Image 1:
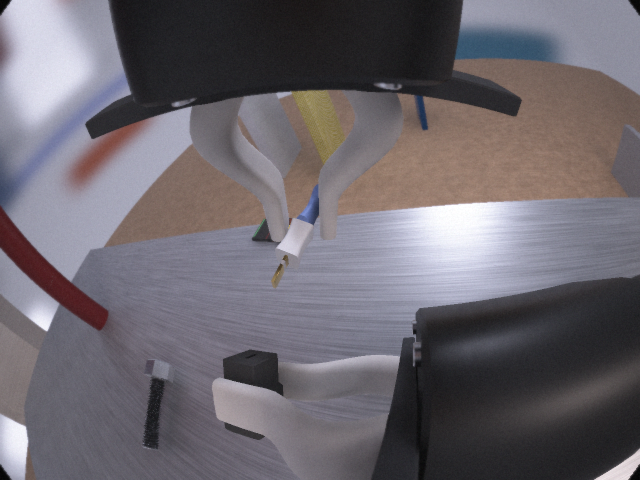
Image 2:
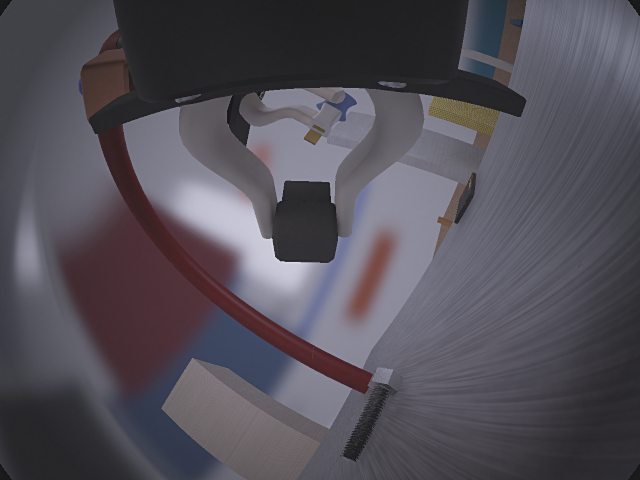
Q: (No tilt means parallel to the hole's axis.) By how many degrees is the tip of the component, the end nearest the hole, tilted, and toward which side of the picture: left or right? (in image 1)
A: 26.4° to the left
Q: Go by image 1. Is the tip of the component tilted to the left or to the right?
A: The tip is tilted to the left.
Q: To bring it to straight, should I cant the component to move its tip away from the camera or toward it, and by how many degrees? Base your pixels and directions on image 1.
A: Tip away from the camera, 15.1°
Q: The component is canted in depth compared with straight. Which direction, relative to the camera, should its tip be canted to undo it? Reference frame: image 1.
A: Away from the camera
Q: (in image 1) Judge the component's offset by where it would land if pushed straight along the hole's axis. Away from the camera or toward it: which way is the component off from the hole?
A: toward
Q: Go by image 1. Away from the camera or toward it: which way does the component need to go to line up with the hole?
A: away
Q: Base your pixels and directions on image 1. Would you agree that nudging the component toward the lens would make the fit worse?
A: Yes
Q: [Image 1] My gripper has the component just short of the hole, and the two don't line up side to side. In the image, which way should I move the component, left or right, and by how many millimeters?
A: Left, 7.4 mm
